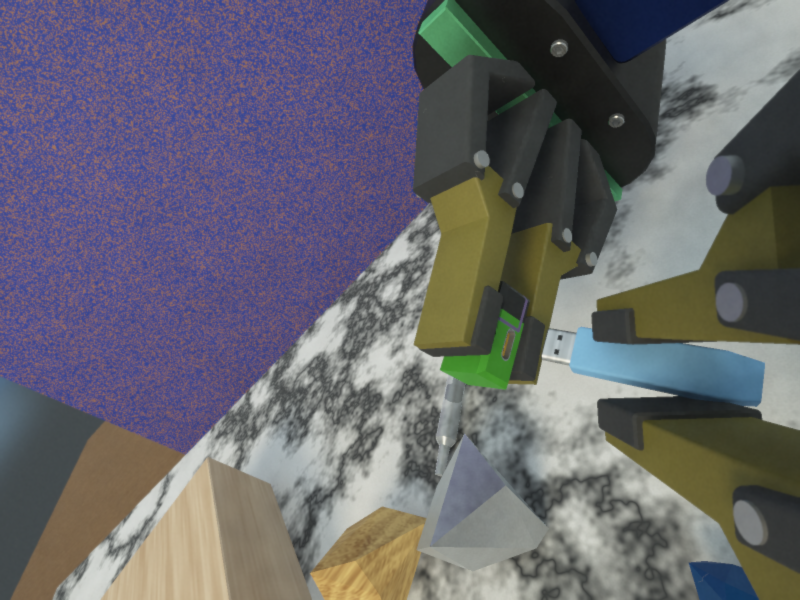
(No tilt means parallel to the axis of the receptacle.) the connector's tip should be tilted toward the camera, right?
no
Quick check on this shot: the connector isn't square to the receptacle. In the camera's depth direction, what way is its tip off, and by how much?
Toward the camera, 23°
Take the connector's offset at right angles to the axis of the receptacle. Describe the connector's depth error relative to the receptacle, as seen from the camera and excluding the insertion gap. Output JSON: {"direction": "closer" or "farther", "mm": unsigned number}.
{"direction": "closer", "mm": 1.3}
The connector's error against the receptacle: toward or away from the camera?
Toward
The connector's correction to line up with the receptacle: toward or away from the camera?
Away
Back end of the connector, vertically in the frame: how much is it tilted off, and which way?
10°, down
